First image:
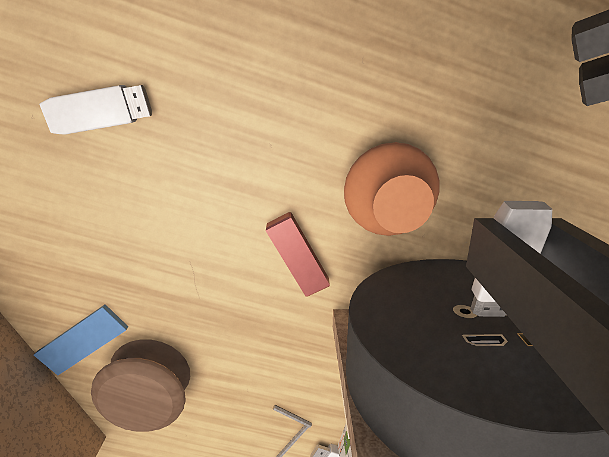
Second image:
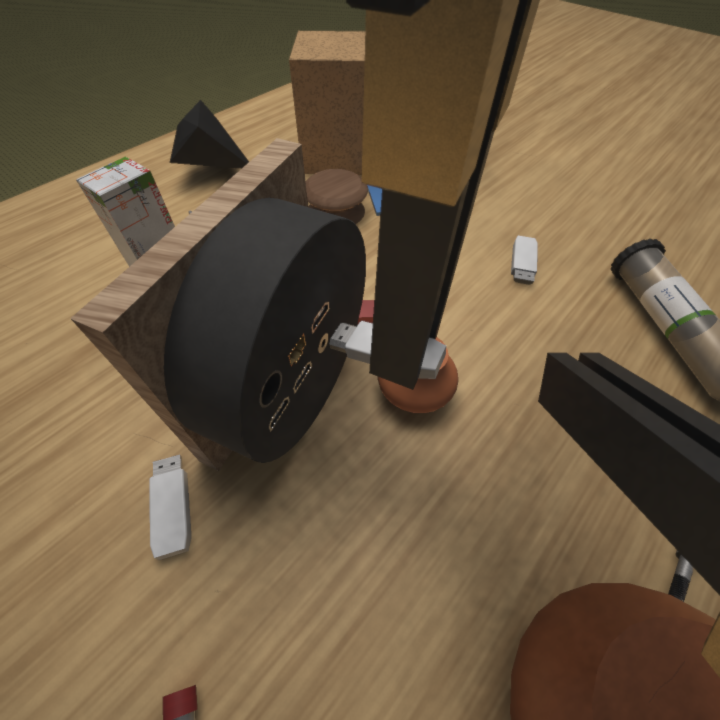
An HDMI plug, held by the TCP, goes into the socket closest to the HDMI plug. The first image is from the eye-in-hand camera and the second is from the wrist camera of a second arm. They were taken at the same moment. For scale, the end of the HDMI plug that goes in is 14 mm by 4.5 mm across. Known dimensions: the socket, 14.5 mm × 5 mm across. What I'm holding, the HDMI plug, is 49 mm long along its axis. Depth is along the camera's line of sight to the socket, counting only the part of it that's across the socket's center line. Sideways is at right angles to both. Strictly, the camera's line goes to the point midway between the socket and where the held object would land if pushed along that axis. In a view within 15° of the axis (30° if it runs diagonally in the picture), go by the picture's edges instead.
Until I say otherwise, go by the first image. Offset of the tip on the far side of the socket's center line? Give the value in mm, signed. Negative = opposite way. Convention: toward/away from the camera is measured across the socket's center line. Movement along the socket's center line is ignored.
6

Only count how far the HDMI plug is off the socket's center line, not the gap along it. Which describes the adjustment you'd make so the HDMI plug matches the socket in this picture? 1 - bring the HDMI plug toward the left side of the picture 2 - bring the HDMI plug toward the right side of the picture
2

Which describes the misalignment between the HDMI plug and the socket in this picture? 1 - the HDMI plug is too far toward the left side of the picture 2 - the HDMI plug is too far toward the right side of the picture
1

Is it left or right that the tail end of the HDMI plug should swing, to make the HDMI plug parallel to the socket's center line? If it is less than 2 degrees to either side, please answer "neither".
left

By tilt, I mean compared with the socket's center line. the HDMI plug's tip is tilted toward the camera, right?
no

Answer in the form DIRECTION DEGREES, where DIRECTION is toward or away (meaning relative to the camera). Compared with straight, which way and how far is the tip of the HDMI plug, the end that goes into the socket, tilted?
away 7
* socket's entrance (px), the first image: [485, 340]
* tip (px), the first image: [489, 313]
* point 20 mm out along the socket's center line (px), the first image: [495, 296]
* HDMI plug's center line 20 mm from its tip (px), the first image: [503, 273]
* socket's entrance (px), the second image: [320, 315]
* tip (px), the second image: [336, 334]
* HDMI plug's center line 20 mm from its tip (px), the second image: [376, 344]
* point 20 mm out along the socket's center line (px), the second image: [361, 330]
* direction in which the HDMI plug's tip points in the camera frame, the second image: [-0.89, -0.26, 0.37]
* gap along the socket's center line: 9 mm
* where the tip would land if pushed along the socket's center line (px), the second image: [318, 327]
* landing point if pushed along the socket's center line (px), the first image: [485, 331]

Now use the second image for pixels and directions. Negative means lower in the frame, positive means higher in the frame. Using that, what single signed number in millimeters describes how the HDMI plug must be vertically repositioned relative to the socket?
+5 mm

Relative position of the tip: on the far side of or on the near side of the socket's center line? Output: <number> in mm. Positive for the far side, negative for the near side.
3

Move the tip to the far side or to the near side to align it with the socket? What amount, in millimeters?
3 mm to the near side
